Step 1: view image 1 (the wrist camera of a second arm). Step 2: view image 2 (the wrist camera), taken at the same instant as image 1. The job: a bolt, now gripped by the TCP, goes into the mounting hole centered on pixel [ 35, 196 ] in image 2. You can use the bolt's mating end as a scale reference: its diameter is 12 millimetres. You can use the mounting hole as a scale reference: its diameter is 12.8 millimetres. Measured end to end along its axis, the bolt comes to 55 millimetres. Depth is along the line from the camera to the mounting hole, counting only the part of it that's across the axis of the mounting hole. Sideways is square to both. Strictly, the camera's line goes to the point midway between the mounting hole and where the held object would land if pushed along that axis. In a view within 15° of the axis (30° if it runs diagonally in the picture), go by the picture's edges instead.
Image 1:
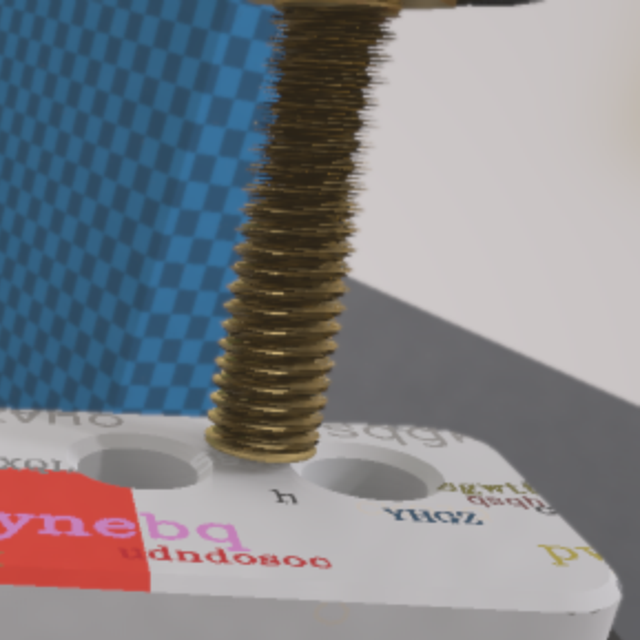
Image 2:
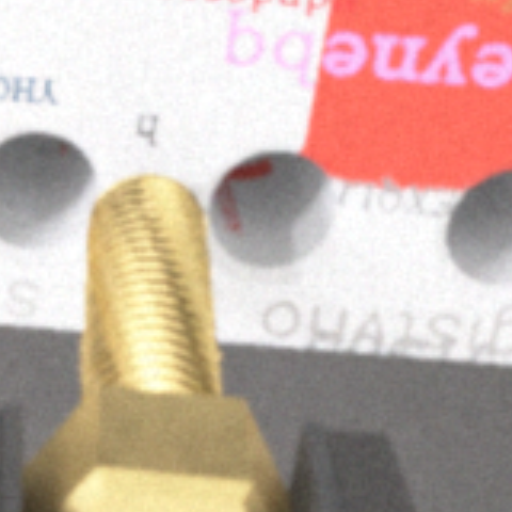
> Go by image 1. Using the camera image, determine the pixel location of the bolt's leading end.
(259,447)
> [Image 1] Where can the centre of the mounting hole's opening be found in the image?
(366,470)
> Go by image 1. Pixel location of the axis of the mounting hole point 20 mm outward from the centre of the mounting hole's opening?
(405,280)
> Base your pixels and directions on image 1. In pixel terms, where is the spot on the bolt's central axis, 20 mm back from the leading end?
(292,255)
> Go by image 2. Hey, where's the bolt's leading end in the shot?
(146,223)
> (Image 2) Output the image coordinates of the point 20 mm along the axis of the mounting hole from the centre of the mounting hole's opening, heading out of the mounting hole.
(37,282)
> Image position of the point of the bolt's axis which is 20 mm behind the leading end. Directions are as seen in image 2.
(149,331)
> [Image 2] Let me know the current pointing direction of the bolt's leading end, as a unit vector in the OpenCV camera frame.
[0.10, -0.58, 0.81]
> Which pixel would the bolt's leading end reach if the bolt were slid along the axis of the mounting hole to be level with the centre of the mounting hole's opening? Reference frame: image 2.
(145,217)
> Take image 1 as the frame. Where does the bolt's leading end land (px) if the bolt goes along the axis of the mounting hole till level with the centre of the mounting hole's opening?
(257,460)
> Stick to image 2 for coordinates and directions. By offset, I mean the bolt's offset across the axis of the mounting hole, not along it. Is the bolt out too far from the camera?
Yes
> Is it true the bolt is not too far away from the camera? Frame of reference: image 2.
No
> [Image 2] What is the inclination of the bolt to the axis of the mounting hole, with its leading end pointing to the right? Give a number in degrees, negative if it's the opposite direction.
+3
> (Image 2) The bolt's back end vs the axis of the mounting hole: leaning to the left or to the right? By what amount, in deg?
left, 3°
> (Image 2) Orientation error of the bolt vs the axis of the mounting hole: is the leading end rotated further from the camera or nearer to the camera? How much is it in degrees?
nearer, 5°
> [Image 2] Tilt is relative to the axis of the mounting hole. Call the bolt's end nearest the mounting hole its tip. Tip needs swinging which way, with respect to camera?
Away from the camera.
